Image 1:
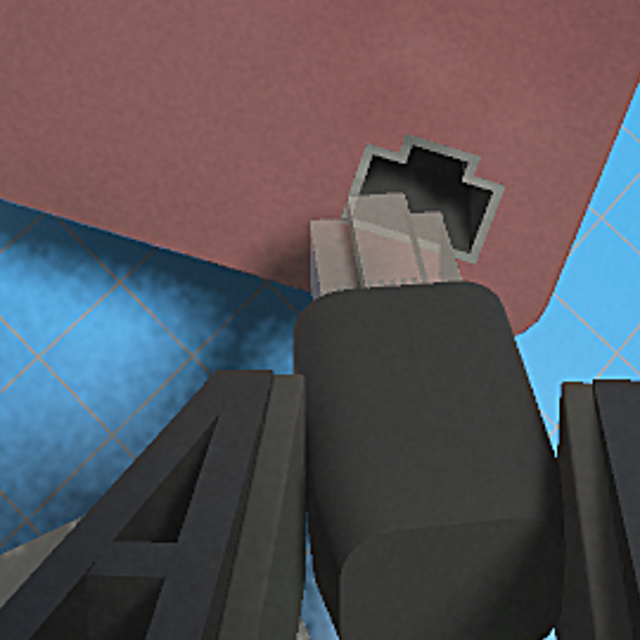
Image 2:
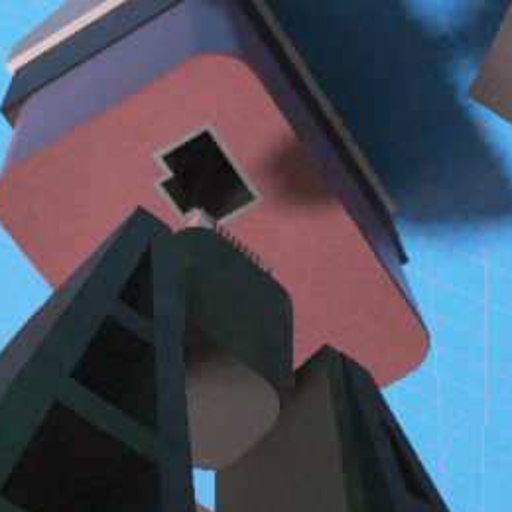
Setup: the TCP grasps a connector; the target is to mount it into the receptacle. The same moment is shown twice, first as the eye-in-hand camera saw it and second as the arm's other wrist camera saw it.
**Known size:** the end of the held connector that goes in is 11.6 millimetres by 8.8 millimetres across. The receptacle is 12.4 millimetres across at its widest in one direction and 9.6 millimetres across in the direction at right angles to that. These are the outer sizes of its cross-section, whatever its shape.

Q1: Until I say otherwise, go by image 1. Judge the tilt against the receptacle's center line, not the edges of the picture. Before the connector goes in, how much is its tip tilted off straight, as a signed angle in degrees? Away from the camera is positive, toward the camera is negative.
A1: -2°

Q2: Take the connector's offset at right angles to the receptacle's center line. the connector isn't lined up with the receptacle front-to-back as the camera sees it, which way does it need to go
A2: back, away from the camera

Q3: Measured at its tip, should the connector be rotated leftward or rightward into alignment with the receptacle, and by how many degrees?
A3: Rightward, 11°

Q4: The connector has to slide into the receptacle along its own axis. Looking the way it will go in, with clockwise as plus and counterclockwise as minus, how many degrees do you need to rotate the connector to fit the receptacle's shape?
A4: +17°

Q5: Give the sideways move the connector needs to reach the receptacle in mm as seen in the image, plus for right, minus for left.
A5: +3.9 mm

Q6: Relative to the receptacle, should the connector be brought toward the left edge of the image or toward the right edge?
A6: It should be brought toward the right edge.

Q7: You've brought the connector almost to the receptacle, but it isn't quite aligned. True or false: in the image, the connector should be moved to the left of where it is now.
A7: False
